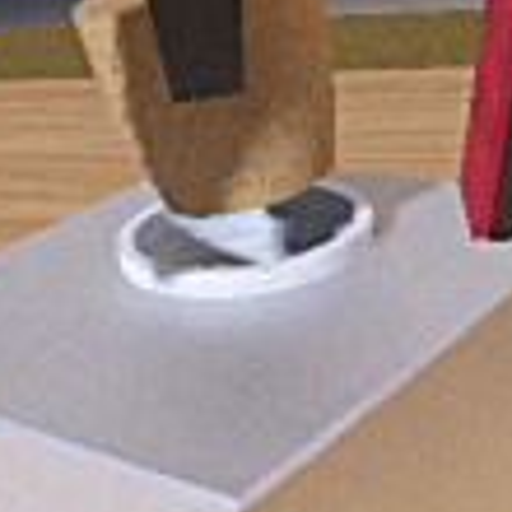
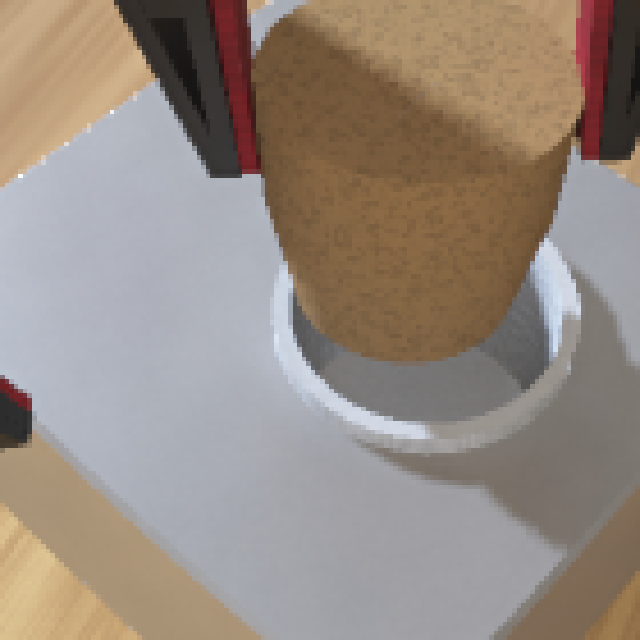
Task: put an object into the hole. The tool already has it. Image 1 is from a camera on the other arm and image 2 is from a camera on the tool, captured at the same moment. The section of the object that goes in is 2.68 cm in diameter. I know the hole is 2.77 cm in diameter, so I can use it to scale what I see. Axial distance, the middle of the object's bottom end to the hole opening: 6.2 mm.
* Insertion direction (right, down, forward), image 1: [0.13, 0.97, 0.23]
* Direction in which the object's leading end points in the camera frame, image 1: [0.27, 0.94, 0.21]
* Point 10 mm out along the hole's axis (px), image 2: [431, 246]
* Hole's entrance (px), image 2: [427, 306]
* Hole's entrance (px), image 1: [243, 223]
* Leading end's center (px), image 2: [403, 282]
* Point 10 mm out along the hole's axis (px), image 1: [233, 145]
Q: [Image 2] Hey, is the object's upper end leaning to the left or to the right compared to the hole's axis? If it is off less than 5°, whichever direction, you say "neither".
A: neither
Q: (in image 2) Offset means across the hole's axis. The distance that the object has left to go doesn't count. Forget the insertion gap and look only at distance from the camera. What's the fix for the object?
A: Move it away from the camera.
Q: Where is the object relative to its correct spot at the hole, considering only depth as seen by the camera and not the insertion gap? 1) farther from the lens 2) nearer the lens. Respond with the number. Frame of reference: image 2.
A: 2
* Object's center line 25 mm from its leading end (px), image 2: [418, 77]
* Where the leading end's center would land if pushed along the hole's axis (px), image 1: [257, 228]
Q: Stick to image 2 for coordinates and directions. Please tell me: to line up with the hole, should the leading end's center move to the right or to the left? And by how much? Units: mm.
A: Right, 2 mm
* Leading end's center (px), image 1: [250, 180]
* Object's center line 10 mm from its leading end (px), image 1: [227, 102]
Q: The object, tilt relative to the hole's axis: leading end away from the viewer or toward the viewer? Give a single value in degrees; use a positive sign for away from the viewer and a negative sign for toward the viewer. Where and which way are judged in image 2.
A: -8
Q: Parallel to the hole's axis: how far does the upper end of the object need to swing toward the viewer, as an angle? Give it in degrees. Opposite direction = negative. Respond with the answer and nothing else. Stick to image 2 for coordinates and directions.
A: 8
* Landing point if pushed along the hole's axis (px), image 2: [401, 318]
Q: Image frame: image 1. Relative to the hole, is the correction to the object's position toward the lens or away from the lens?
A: Away from the lens
